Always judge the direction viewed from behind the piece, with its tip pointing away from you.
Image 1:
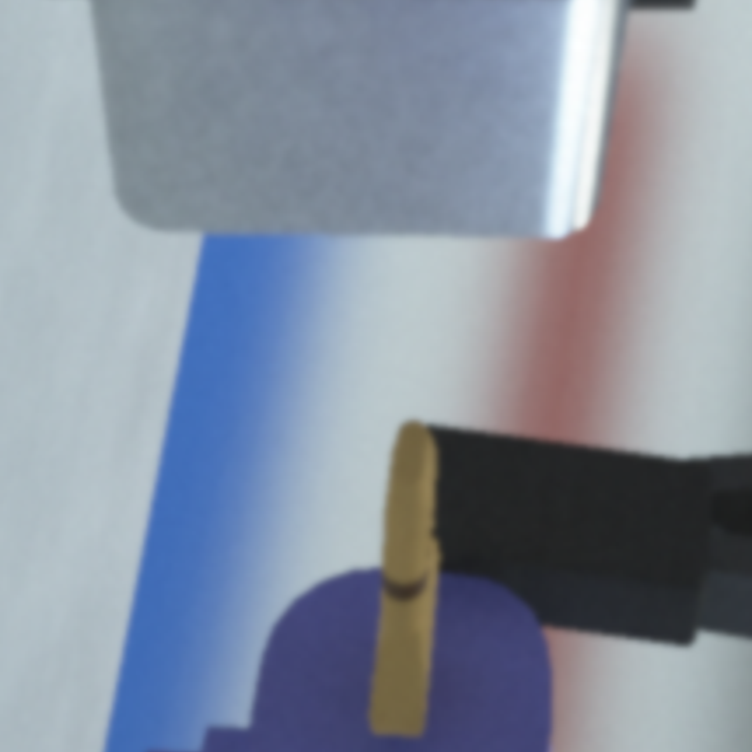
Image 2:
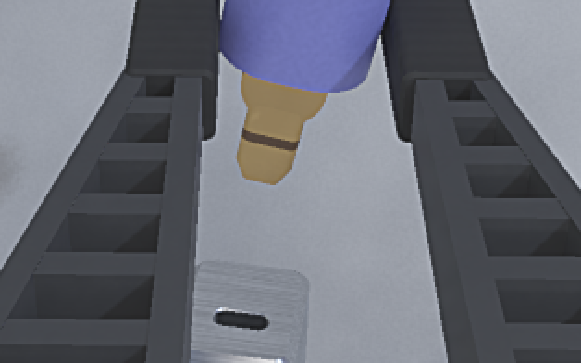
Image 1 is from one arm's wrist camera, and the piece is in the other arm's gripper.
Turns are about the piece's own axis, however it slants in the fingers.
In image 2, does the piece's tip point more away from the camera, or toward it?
away
